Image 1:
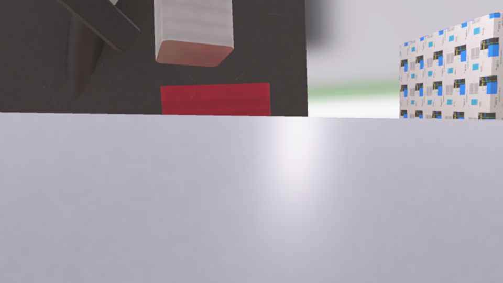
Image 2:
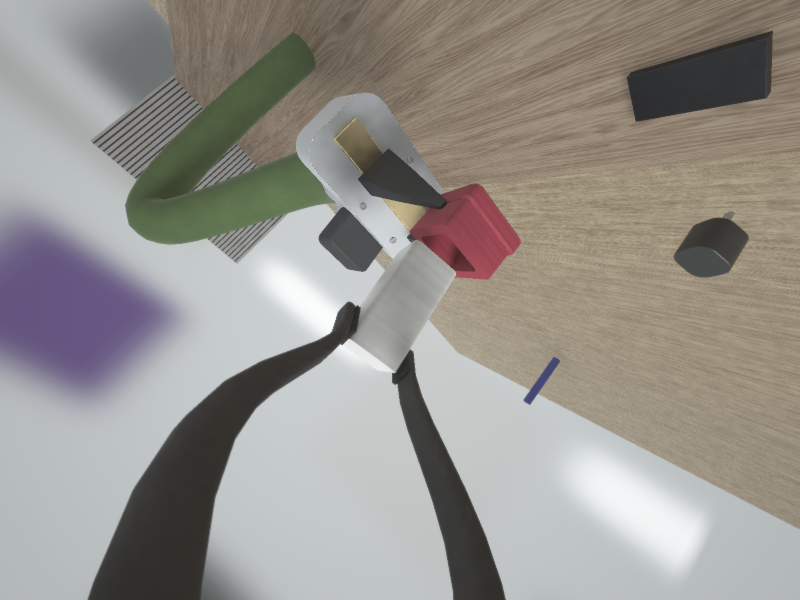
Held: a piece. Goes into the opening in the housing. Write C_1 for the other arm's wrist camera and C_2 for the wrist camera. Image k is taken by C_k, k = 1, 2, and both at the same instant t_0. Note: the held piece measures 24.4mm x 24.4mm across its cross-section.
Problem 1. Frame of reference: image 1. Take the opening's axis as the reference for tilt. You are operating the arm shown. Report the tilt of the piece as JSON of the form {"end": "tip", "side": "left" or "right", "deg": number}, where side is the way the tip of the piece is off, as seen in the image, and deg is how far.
{"end": "tip", "side": "left", "deg": 2}
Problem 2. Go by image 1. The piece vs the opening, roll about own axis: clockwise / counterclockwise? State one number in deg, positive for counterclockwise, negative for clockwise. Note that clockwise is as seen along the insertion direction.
10
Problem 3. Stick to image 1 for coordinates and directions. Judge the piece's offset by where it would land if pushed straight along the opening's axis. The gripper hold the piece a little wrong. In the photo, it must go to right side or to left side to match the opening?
Right side
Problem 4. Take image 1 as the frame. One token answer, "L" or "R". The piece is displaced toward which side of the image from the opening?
L
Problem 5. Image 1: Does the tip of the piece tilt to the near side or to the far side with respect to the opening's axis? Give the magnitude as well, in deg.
10° to the near side
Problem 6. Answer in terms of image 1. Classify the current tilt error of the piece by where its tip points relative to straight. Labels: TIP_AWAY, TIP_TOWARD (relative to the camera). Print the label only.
TIP_TOWARD
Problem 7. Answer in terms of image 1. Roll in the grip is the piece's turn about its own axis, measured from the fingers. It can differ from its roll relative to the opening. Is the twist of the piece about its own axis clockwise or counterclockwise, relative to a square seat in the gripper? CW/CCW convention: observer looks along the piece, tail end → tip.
Counterclockwise
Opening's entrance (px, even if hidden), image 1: (212,87)
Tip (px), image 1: (193,55)
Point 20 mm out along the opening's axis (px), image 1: (208,31)
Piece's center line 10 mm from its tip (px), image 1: (192,28)
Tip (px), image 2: (425,263)
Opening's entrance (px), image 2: (447,253)
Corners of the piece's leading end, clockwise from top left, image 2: (396,253), (417,238), (458,274), (432,284)
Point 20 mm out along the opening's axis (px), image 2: (422,284)
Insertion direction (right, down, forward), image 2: [0.63, -0.75, 0.20]
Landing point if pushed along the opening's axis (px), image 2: (441,244)
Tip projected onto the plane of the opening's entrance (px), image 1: (195,88)
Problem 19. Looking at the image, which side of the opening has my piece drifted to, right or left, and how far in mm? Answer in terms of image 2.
Left, 5 mm
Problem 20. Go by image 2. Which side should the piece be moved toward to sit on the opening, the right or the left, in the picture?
right
